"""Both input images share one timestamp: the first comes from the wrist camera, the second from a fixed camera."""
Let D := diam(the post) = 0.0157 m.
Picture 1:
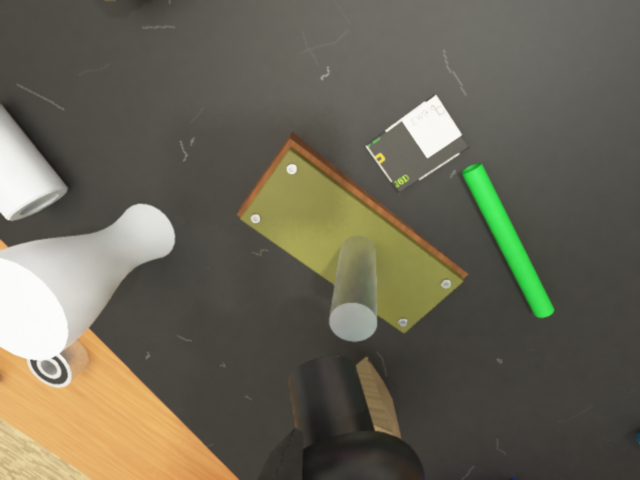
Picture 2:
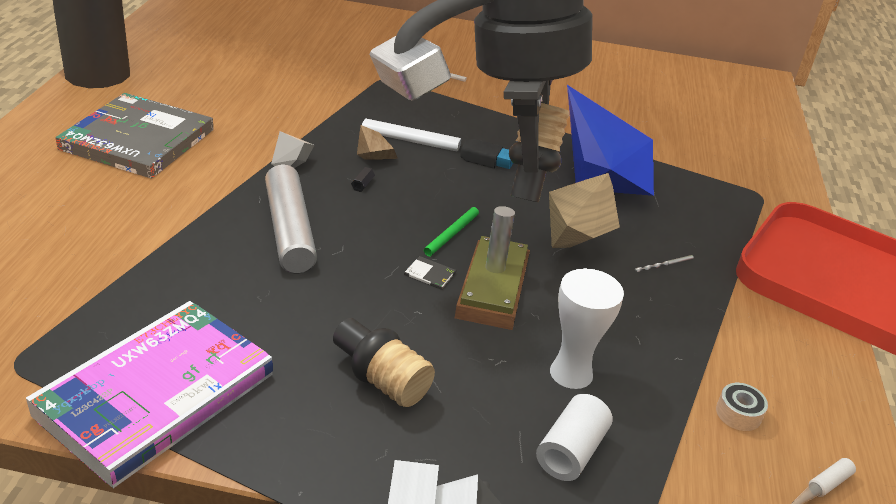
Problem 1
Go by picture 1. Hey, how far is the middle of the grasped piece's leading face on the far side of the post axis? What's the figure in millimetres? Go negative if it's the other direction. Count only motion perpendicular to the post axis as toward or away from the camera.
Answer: 10.6

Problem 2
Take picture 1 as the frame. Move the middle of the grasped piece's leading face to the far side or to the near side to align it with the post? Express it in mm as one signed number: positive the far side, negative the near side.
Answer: -10.6

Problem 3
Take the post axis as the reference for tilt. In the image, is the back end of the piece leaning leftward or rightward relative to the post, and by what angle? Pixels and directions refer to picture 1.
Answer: Rightward, 19°

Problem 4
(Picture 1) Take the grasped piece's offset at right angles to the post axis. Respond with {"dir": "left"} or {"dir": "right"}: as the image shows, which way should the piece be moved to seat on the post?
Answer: {"dir": "right"}

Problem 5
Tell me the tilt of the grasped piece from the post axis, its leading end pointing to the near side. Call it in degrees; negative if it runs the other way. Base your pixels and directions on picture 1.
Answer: 17

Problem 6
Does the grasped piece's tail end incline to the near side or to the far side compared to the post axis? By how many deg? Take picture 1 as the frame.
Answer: far side, 17°
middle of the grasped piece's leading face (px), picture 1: (322, 374)
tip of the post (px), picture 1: (352, 322)
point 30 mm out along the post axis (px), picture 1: (348, 394)
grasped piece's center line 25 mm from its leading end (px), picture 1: (342, 460)
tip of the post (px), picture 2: (504, 211)
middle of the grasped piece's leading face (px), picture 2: (524, 198)
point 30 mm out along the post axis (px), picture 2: (510, 175)
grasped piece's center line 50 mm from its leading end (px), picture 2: (541, 132)
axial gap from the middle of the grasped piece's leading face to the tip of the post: 13.9 mm
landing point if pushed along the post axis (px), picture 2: (521, 215)
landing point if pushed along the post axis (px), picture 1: (326, 344)
